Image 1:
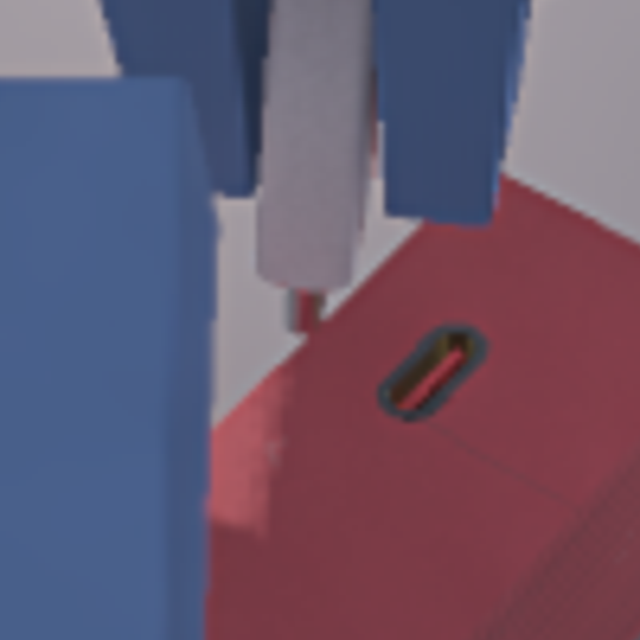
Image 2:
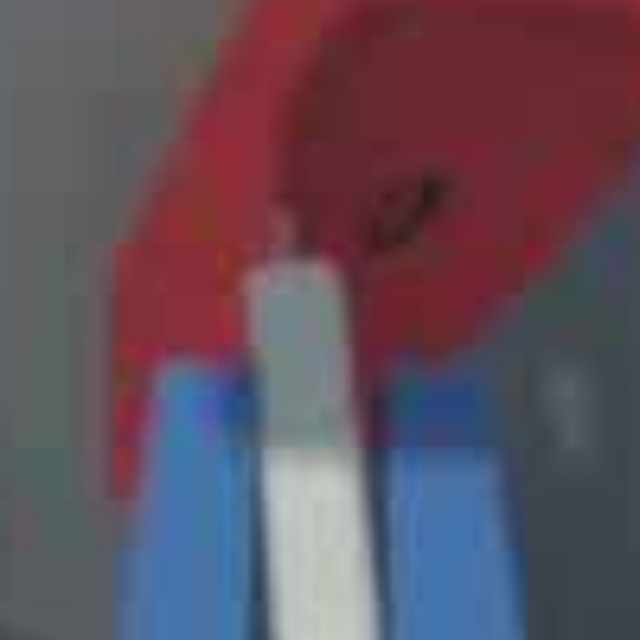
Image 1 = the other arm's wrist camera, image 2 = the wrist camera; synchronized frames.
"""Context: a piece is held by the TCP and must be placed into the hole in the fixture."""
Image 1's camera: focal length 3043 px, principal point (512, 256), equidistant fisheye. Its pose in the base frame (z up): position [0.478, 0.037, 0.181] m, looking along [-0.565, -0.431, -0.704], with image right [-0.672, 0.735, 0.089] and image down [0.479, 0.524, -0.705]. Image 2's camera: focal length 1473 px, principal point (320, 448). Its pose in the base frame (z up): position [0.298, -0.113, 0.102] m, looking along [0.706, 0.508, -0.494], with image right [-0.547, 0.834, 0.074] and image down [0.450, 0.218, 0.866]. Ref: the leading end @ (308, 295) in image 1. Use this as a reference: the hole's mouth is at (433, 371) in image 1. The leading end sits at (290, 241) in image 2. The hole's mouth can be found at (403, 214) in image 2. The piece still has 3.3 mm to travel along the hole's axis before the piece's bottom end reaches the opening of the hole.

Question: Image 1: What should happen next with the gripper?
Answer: Turn the piece 27° clockwise, as seen from its tail end. Move the piece 8.9 mm to the right and 2.9 mm nearer to the camera. Then guide it straight in.
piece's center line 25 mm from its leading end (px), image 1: (332, 13)
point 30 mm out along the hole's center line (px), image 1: (468, 38)
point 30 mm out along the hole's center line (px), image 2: (448, 555)
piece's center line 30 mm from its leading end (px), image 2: (325, 595)
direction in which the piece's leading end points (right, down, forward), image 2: [-0.09, -0.86, 0.51]
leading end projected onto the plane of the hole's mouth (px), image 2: (287, 207)
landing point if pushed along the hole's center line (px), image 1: (306, 329)
